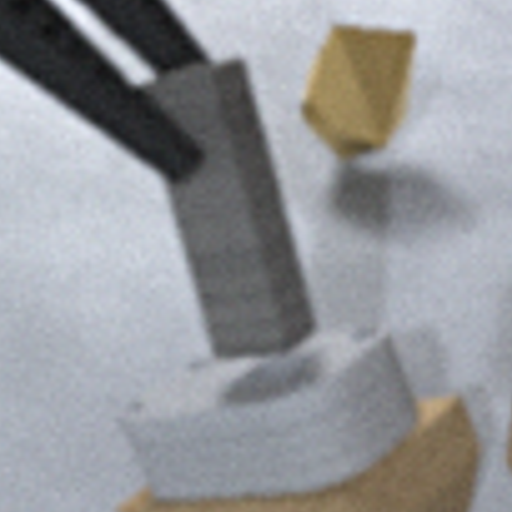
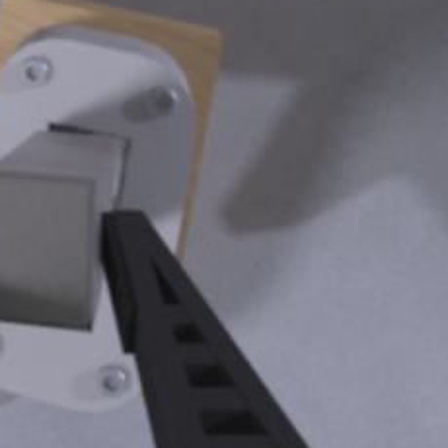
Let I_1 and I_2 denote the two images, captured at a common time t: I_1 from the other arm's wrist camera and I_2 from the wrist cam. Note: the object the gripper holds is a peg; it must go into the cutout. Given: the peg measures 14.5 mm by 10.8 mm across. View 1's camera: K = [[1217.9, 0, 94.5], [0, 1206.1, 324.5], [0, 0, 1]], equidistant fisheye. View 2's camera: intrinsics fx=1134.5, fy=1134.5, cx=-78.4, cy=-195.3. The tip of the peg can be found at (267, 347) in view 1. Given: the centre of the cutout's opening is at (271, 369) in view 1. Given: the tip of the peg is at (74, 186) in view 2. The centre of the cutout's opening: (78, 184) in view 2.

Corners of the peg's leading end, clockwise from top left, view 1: (220, 360), (248, 340), (313, 334), (287, 355)
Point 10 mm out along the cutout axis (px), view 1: (248, 316)
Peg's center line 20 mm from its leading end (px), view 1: (235, 234)
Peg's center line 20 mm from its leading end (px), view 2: (62, 208)
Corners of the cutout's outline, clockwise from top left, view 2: (48, 122), (128, 141), (109, 247), (29, 227)
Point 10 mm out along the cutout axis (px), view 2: (75, 205)
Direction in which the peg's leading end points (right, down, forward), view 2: [0.20, 0.19, 0.96]
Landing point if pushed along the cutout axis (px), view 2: (75, 179)
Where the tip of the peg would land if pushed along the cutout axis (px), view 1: (275, 368)
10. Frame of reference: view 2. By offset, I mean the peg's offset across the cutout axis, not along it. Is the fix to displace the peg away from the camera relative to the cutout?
Yes
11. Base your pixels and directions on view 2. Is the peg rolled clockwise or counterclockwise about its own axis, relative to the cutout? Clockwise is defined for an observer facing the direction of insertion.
Counterclockwise
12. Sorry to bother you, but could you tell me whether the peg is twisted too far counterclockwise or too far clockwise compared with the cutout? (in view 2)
Counterclockwise
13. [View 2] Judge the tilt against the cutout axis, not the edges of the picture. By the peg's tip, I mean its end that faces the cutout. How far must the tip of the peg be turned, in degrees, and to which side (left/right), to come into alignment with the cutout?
3 degrees, left
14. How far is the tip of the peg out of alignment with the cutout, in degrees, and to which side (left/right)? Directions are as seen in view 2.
3 degrees, right
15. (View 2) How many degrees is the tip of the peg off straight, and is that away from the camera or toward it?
8°, away from the camera
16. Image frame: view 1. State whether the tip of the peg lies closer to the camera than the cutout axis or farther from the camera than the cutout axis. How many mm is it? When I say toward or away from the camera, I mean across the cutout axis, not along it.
0.1 mm closer
